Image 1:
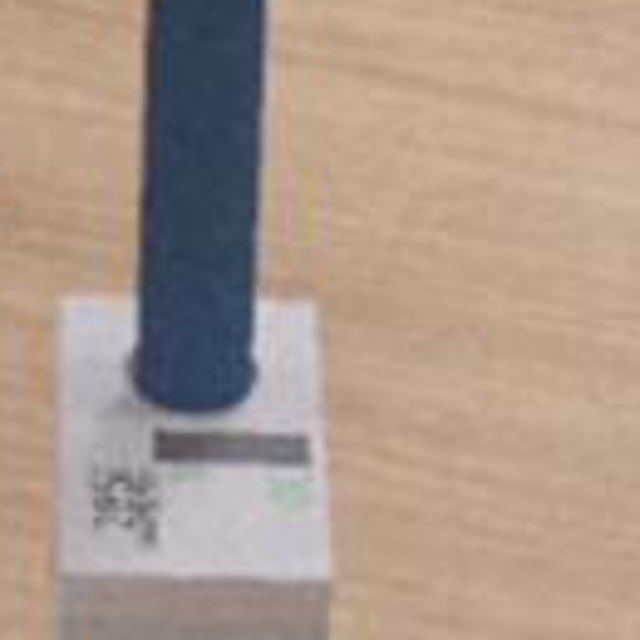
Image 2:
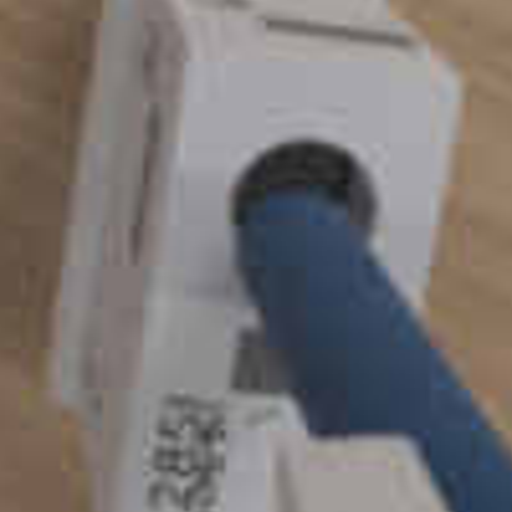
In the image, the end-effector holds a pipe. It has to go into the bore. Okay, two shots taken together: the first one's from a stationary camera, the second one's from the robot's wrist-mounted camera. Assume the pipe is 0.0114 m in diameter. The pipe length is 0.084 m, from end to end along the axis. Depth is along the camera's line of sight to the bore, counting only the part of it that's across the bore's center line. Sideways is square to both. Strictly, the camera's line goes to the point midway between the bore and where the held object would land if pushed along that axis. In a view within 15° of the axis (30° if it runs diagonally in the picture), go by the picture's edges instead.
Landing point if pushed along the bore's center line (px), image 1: (192, 390)
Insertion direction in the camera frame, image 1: [-0.05, 0.83, 0.55]
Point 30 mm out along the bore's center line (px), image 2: (370, 335)
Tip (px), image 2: (297, 253)

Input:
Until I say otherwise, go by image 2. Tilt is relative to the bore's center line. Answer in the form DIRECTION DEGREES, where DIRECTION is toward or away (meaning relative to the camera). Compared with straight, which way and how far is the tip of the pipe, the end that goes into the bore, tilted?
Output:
away 2

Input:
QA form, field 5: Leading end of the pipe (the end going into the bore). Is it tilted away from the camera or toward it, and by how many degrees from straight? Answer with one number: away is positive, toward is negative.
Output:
2°
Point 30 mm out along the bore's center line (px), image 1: (204, 88)
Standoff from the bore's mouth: 0 mm
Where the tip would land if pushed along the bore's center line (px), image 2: (296, 252)
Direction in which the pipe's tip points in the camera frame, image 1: [-0.04, 0.85, 0.52]
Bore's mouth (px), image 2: (303, 211)

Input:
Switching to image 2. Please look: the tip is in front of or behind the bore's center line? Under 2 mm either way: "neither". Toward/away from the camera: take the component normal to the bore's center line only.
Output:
Behind

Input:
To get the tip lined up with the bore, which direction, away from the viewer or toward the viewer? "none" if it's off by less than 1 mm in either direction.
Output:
Toward

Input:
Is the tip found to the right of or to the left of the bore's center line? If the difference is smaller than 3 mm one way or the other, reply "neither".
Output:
neither

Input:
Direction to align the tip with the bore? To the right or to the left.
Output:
Right
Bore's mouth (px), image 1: (191, 369)
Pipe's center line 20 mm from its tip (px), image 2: (338, 327)
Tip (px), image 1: (192, 386)
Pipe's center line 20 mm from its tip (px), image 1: (199, 196)

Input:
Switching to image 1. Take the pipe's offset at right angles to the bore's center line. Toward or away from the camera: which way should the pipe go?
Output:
Away from the camera

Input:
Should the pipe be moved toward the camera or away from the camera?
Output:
away from the camera
